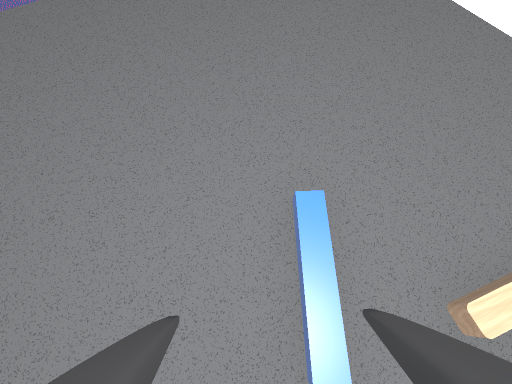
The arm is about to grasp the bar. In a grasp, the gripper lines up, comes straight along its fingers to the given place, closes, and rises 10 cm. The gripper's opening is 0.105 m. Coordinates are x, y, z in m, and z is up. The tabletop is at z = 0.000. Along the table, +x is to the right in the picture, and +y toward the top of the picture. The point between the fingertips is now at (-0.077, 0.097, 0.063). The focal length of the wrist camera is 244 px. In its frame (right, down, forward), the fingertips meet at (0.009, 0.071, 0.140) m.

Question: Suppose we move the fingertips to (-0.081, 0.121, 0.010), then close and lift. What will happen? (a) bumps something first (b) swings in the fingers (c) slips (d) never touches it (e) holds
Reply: a
